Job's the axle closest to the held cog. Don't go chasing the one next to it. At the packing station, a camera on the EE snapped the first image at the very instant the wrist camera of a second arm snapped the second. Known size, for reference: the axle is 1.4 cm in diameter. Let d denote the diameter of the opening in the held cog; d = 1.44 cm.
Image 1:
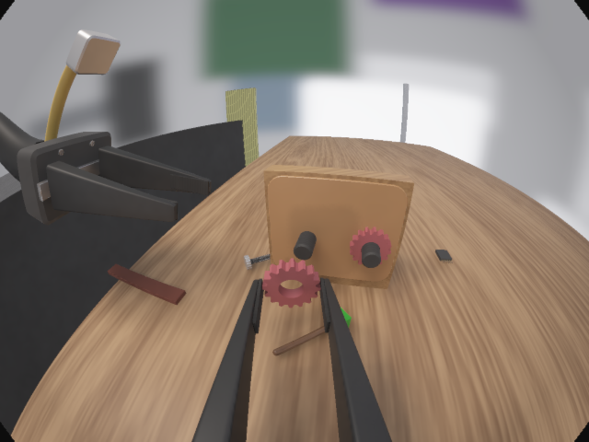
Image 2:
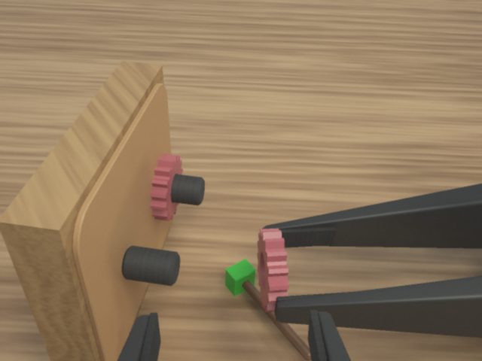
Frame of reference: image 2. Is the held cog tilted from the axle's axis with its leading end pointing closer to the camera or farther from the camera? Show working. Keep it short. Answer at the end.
If it were straight, the held cog would be seen about 88° from end-on
It's seen about 98° from end-on
Its rear end leans 98 - 88 = 10° farther from the camera, so its leading end points closer to the camera
So: closer
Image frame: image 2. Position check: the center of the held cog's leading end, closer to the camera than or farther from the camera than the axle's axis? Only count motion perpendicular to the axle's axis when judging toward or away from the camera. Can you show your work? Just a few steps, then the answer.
Image 2: leading end at (262, 270), axle at (176, 269)
Image 1: leading end at (291, 280), axle at (302, 253)
Let g be the gap along the axis, d the offset away from image 2's camera, and s the offset downward in image 2
s ≈ -4.4 mm
In image 2 it looks 33.4 mm out along the axis: 0.98 g + 0.2 d = 33.4
In image 1 it looks -0.3 mm across the axis (right is positive): 0.83 d - 0.56 s = -0.3
Solving: g = 34.8 mm, d = -3.3 mm
So: closer
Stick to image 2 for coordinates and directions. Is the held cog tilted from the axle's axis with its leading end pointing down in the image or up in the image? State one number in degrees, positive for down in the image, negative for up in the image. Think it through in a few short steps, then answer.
Leading end at (262, 270)
10 mm back along its center line: (287, 268)
If it were straight, that would be at (288, 273)
The difference has a component of 5.0 px up in the image
At about 2.57 px/mm, that's 5.0 / 2.57 = 1.9 mm
Its rear end leans asin(1.9 / 10) = 11° that way, so its leading end points down in the image
So: 11
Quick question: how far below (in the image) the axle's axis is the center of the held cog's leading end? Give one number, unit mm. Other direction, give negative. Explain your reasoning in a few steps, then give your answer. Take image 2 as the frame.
Leading end at (262, 270), axle at (176, 269)
Gap along the axis ≈ 34.7 mm
Pushed straight on, it lands at (176, 258)
Its miss has a component of 11.0 px up in the image
Scale that way ≈ 2.52 px/mm
Offset = 11.0 / 2.52 = 4.4 mm
So: -4.4
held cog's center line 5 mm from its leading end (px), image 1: (291, 286)
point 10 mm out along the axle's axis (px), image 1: (299, 261)
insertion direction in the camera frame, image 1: [0.25, -0.45, 0.86]
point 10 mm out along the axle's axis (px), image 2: (200, 272)
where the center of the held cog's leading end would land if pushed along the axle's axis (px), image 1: (304, 247)
